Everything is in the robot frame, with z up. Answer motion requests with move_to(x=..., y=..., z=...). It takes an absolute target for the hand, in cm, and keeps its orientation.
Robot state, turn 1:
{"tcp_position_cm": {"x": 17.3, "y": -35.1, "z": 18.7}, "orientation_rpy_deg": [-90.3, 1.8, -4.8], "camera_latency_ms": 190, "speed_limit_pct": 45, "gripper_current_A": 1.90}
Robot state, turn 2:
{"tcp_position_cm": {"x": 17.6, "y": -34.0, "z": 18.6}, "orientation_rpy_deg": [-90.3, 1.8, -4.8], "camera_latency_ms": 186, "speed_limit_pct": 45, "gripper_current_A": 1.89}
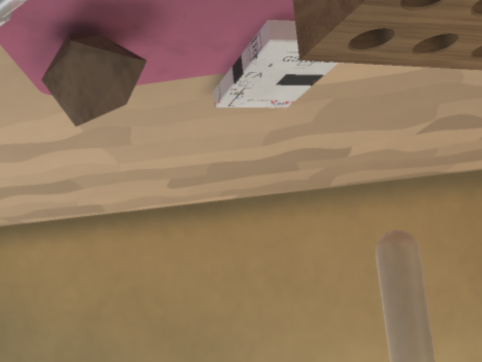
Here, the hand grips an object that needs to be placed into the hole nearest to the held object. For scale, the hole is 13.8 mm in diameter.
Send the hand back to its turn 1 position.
move_to(x=17.3, y=-35.1, z=18.7)
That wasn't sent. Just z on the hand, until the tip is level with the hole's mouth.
move_to(x=17.6, y=-34.0, z=12.5)
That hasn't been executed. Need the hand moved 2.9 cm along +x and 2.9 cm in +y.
move_to(x=20.5, y=-31.1, z=18.6)
